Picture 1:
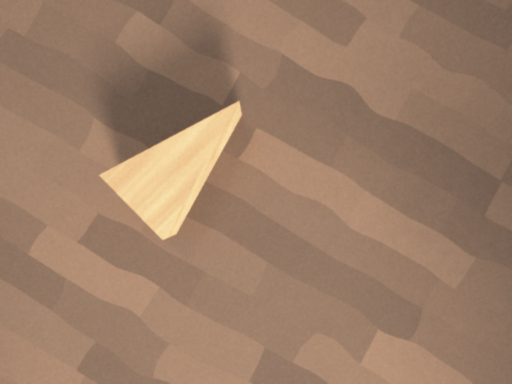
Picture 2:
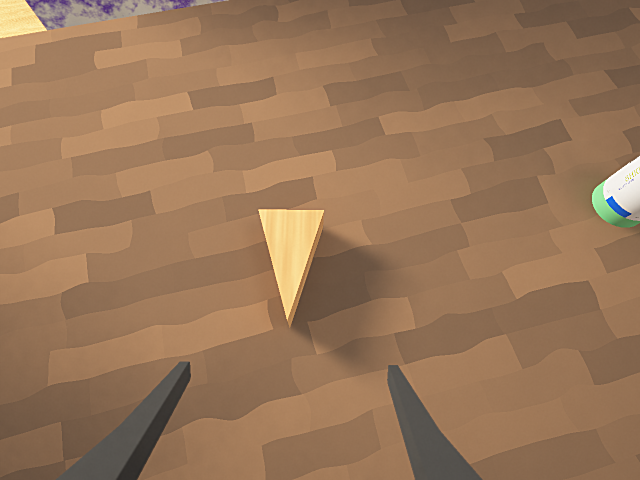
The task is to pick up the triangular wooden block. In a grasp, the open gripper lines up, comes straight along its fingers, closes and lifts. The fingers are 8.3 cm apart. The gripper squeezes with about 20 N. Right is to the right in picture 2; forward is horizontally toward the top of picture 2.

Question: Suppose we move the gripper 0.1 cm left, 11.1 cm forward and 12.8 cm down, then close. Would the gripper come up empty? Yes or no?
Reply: No

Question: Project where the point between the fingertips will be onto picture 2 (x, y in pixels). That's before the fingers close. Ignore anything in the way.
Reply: (300, 238)

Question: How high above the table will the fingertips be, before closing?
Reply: 1.1 cm
